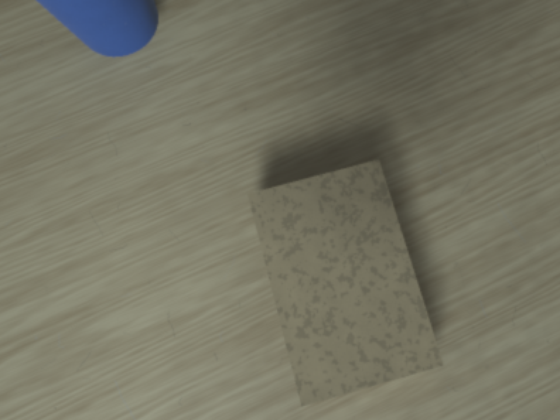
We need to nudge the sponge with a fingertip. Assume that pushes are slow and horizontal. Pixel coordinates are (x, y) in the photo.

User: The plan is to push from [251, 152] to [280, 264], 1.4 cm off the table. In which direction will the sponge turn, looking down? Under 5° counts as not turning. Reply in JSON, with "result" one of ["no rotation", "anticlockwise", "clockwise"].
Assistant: {"result": "anticlockwise"}
